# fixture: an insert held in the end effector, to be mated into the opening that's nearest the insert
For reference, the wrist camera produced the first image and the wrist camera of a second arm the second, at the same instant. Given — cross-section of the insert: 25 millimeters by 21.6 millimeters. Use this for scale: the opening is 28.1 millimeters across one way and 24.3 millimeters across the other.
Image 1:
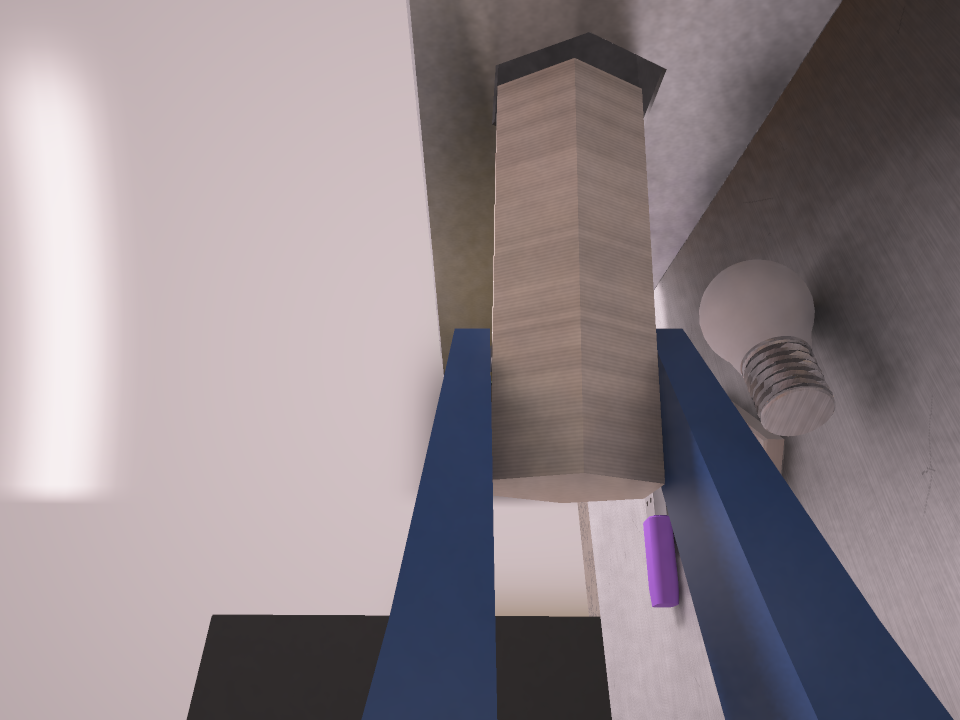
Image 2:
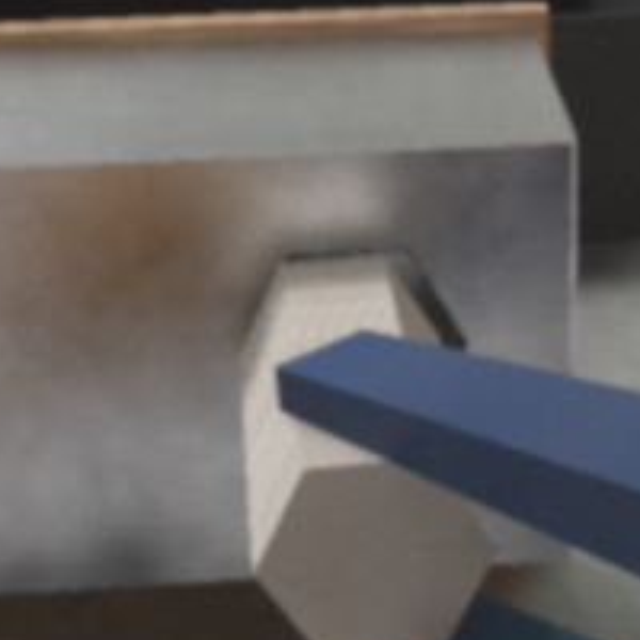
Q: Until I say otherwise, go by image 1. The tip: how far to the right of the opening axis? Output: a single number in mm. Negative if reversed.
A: -1.5
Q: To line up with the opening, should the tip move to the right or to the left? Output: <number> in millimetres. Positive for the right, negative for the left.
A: 1.5
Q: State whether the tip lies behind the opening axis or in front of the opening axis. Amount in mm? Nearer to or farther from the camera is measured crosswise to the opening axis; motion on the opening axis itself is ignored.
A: 1.7 mm behind
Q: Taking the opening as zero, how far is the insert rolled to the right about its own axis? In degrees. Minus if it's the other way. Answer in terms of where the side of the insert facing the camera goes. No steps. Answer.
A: -1
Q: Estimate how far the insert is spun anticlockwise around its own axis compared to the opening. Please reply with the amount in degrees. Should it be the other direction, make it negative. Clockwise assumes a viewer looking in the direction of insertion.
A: 1
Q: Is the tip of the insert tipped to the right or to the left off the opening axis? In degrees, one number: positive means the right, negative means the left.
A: 1
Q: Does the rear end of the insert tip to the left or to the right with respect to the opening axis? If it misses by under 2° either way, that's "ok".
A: ok
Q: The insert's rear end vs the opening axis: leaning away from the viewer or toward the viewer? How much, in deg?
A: 2° toward
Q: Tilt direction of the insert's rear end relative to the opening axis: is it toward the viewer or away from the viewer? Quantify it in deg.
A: 2° toward
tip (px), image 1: [565, 114]
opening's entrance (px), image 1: [574, 98]
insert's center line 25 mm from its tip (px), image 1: [567, 256]
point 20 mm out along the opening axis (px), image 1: [578, 213]
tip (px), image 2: [339, 345]
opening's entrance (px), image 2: [354, 349]
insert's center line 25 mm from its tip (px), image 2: [353, 425]
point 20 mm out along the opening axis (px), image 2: [360, 415]
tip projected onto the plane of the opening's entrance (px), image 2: [339, 340]
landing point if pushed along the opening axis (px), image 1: [565, 105]
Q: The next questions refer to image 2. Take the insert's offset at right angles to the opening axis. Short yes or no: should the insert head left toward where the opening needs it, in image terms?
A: No
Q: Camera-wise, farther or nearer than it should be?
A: Nearer
